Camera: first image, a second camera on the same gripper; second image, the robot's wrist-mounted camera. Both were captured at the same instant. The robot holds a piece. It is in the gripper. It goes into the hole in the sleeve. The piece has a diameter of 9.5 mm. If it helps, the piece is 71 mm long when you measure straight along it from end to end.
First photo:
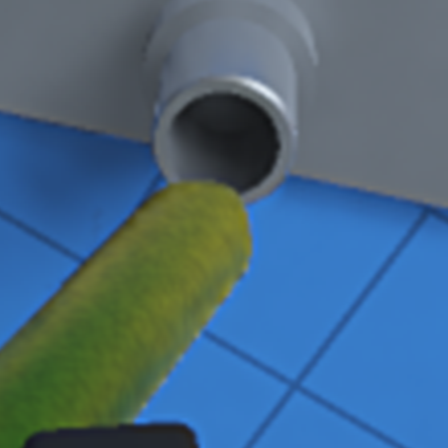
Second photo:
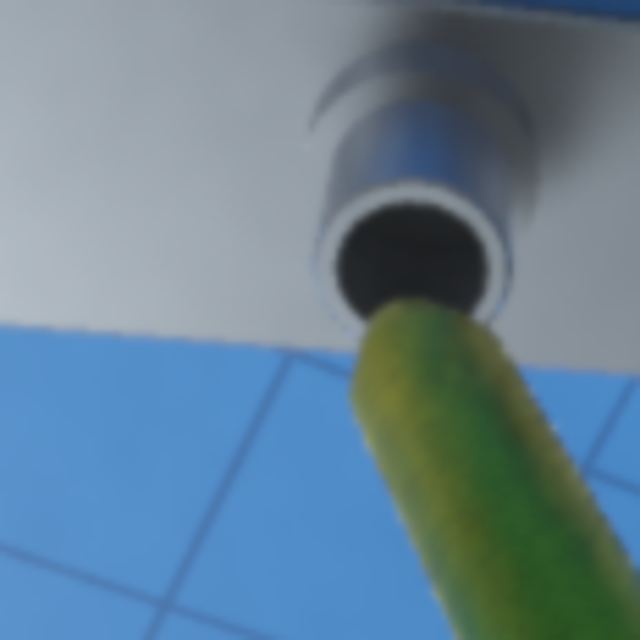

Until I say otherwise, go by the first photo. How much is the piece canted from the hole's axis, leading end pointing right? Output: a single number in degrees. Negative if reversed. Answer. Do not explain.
15

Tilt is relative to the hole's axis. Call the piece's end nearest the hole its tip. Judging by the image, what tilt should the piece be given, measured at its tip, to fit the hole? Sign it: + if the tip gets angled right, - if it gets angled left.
-15°

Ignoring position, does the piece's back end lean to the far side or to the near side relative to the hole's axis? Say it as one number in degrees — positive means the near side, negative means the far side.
3

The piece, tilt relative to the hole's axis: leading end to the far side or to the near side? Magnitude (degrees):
far side, 3°
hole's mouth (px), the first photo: [222, 144]
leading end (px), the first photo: [214, 215]
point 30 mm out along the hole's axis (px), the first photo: [210, 305]
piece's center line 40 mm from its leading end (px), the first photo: [22, 436]
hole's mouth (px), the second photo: [413, 270]
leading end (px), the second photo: [408, 340]
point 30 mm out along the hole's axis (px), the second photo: [392, 489]
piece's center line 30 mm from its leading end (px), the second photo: [549, 607]
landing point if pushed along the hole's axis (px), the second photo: [416, 258]
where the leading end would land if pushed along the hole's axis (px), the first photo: [219, 153]

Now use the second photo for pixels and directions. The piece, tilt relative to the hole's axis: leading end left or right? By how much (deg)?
left, 15°

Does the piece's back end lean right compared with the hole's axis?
yes
